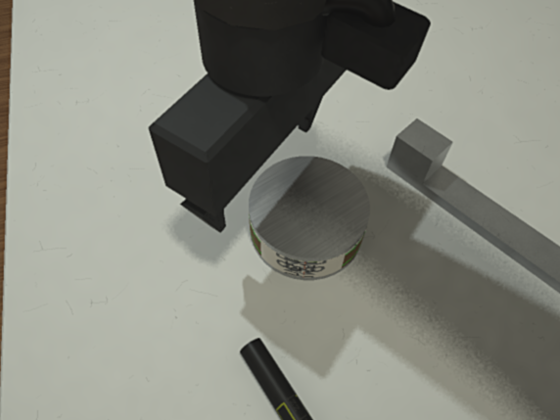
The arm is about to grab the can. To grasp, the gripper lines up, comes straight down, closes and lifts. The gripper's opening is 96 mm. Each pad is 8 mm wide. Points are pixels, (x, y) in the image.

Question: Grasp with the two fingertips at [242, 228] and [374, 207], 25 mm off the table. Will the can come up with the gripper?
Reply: Yes
